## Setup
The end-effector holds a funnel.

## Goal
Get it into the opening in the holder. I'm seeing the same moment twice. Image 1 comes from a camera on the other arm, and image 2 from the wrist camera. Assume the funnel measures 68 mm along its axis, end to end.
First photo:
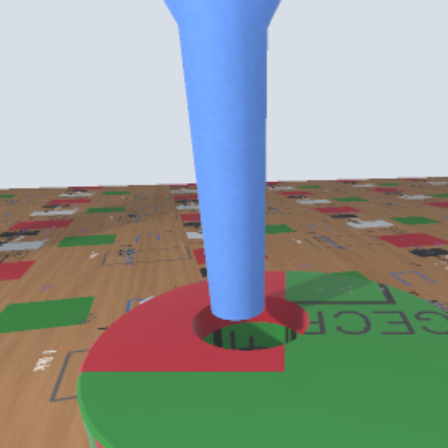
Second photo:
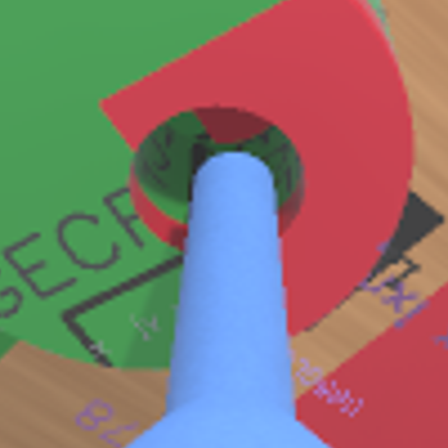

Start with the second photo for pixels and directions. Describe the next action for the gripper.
It's lined up and straight, so push it straight in.
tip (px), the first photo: (238,308)
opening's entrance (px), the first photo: (251,319)
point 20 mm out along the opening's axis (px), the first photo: (245,188)
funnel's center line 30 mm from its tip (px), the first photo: (226,86)
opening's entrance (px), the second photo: (217,185)
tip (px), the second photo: (233,186)
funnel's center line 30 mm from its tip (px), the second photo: (230,386)
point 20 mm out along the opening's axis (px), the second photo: (213,303)
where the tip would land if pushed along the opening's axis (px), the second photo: (233,176)
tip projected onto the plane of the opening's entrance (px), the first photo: (238,319)
